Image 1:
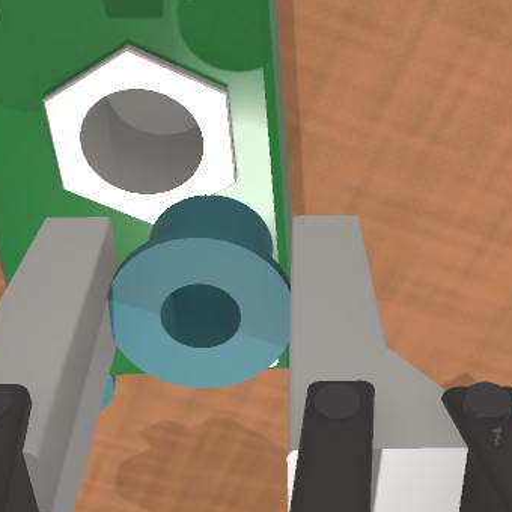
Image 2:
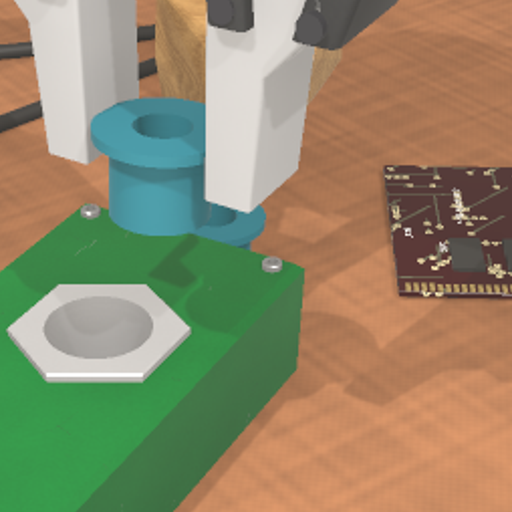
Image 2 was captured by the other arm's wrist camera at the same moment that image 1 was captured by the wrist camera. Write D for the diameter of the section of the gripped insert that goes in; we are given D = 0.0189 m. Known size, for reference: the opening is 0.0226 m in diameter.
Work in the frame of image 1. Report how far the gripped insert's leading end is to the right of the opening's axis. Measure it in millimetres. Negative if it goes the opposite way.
+14.9

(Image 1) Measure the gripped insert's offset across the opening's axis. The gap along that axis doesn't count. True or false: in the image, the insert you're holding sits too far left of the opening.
False

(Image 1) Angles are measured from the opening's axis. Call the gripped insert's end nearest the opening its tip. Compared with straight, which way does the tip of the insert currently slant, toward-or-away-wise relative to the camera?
Away from the camera

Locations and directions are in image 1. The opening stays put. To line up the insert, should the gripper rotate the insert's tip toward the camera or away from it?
Rotate the tip 4° toward the camera.
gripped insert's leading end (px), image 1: [211, 247]
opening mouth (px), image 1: [142, 143]
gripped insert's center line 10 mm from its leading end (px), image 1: [205, 287]
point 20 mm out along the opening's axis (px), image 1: [122, 206]
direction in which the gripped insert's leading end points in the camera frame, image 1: [-0.02, -0.45, 0.89]
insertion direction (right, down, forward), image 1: [-0.01, -0.51, 0.86]
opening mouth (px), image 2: [98, 326]
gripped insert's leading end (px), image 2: [159, 211]
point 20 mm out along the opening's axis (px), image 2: [94, 241]
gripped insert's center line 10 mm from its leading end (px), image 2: [161, 160]
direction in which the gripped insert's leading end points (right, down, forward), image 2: [-0.01, 0.76, 0.65]
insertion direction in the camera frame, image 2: [0.03, 0.72, 0.69]
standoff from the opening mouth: 30.9 mm
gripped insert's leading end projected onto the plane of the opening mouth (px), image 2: [160, 350]
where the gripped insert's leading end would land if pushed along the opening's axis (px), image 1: [226, 143]

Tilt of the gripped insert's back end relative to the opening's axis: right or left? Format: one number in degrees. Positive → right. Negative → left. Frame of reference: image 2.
+3

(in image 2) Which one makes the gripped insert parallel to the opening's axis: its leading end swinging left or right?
right

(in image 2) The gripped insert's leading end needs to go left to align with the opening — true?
yes

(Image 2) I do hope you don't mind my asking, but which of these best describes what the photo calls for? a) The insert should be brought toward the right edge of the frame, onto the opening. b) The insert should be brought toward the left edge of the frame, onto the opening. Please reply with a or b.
b
